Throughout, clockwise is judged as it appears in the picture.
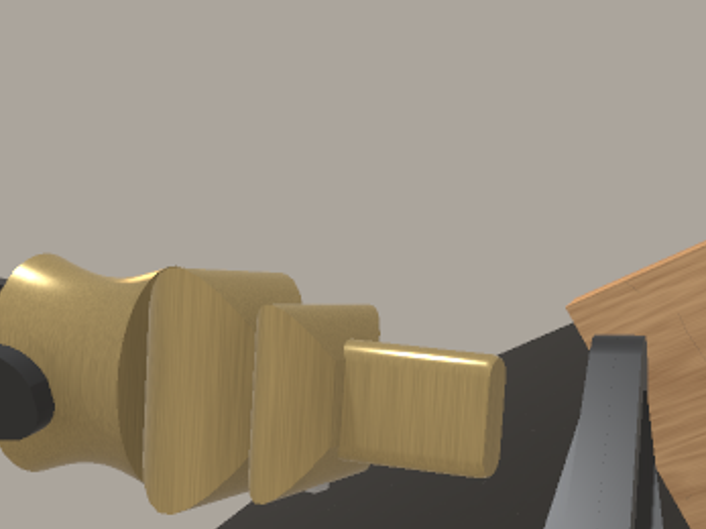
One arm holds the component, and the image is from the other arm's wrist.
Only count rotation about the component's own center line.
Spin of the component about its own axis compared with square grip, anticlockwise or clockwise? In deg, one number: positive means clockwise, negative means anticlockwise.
19

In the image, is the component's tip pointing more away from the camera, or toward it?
toward

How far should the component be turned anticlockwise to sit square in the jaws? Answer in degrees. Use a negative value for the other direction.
19
